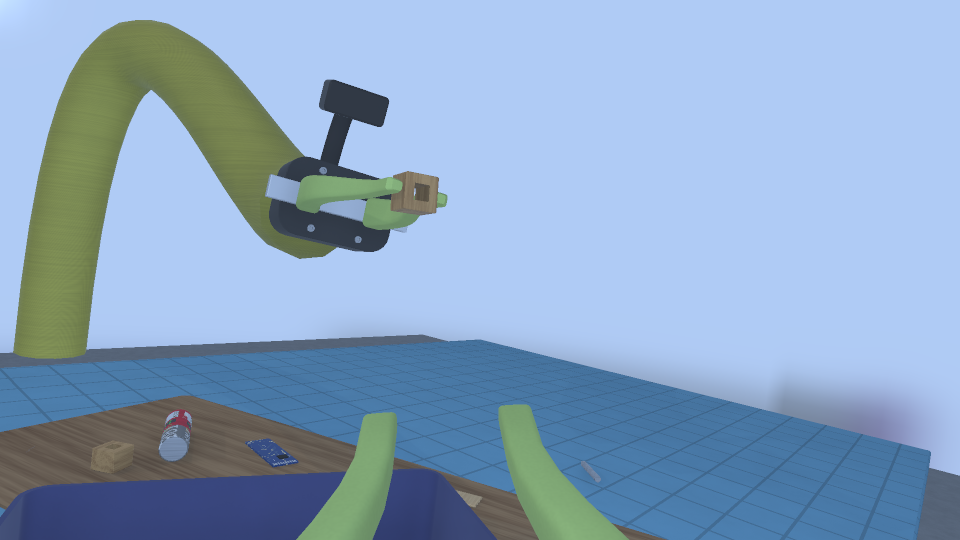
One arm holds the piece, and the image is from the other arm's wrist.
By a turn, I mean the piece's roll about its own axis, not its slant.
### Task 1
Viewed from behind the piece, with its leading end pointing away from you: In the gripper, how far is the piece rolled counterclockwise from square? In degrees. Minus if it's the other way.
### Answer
-7
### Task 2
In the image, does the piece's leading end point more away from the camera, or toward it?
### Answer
toward
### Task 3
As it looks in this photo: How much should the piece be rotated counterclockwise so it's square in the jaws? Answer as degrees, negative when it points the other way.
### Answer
-7
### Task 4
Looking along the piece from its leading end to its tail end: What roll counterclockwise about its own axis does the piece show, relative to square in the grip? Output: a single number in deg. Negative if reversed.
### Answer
+7
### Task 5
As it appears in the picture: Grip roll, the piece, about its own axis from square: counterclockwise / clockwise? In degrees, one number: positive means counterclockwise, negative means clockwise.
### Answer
+7
